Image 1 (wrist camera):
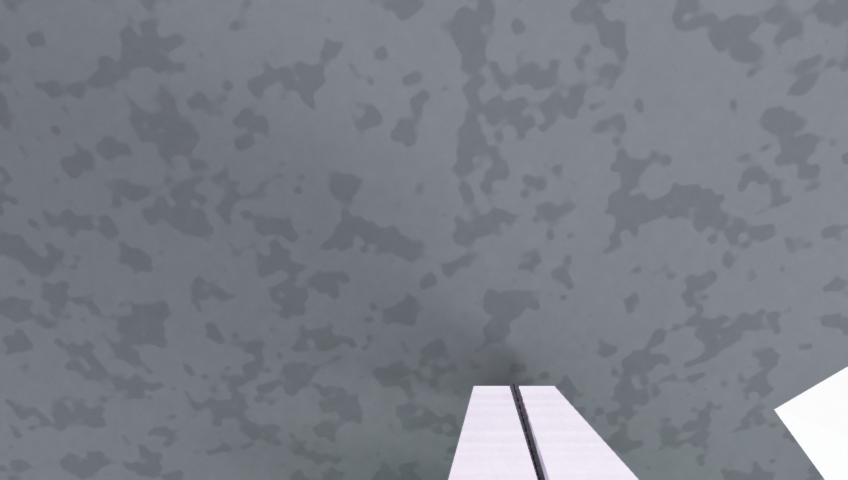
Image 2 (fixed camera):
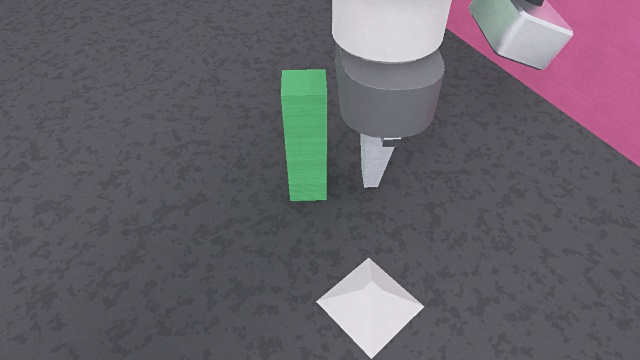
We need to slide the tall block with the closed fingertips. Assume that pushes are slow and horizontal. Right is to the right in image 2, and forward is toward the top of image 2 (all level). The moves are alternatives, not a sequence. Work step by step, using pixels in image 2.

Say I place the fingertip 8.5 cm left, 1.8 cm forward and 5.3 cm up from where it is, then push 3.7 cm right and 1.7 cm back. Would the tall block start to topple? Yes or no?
Center of mass: (306, 141)
Path: (236, 101) to (295, 119)
The push is 5.8 cm up, and the edge of the base is 1.4 cm past the center of mass.
Tipping takes table friction over about 0.2, and most tables have more.
Answer: Yes

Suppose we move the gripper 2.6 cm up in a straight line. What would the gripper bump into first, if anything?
Path of the gripper's tip: (369, 179) to (372, 152)
Height above the table: 0.6 cm to 3.1 cm
Nothing is in the way.
Answer: Nothing
